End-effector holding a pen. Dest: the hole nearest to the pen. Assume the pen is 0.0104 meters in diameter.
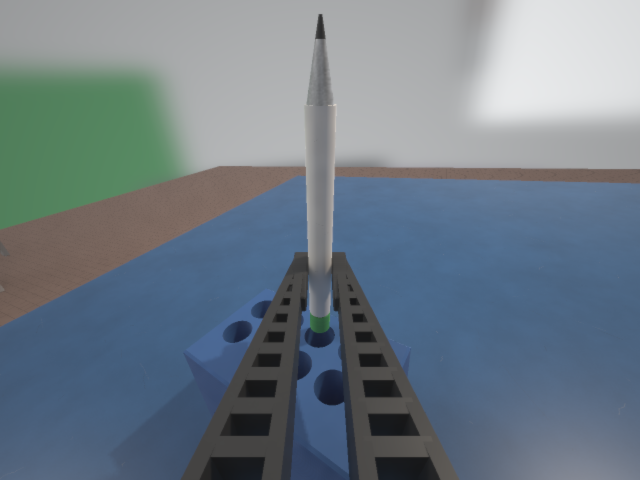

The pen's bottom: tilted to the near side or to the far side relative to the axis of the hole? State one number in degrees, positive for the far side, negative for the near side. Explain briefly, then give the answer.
Bottom at (319, 326)
50 mm back along its center line: (320, 248)
If it were straight, that would be at (311, 243)
The difference has a component of 5.3 px to the near side
At about 1.06 px/mm, that's 5.3 / 1.06 = 5.0 mm
Its upper end leans asin(5.0 / 50) = 6° that way, so its bottom points to the far side
So: +6
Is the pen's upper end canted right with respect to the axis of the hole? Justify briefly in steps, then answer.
Bottom at (319, 326)
50 mm back along its center line: (320, 248)
If it were straight, that would be at (311, 243)
The difference has a component of 7.7 px right
At about 2.27 px/mm, that's 7.7 / 2.27 = 3.4 mm
Its upper end leans asin(3.4 / 50) = 4° that way, so its bottom points left
So: Yes
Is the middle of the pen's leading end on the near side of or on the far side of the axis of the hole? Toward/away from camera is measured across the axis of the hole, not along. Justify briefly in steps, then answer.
Bottom at (319, 326), hole at (319, 335)
Gap along the axis ≈ 4.2 mm
Pushed straight in, it lands at (320, 331)
Its miss has a component of 3.1 px to the far side
Scale that way ≈ 1.43 px/mm
Offset = 3.1 / 1.43 = 2.2 mm
So: Far side
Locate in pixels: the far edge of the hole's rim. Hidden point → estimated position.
(318, 324)
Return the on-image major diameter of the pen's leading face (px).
16 px
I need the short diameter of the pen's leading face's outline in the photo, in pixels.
13 px
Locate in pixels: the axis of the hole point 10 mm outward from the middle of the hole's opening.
(318, 321)
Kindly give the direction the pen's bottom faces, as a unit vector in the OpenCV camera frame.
[0.00, 0.85, 0.53]
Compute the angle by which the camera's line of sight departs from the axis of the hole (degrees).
43°
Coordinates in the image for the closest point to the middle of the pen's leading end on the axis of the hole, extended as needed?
(319, 329)
